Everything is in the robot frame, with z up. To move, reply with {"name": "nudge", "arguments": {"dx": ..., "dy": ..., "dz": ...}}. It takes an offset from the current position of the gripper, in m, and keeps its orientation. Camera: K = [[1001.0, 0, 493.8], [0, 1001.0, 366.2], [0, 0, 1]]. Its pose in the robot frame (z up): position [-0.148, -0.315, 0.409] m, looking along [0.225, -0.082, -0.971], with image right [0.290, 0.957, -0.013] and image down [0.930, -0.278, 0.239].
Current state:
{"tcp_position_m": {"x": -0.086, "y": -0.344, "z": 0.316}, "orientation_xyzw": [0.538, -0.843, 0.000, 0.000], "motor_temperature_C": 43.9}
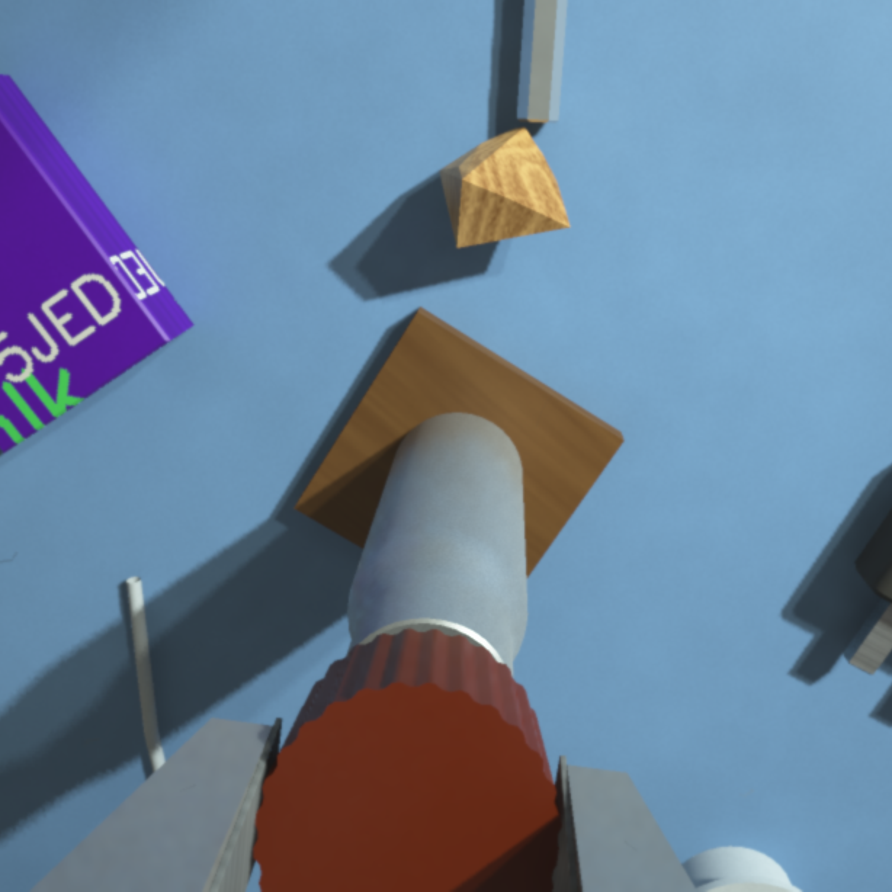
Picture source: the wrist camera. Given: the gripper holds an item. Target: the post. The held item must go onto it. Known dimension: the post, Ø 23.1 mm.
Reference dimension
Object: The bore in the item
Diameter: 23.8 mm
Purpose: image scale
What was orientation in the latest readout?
[0.538, -0.843, 0.000, 0.000]
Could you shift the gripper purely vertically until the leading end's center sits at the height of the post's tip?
{"name": "nudge", "arguments": {"dx": 0.000, "dy": 0.000, "dz": -0.011}}
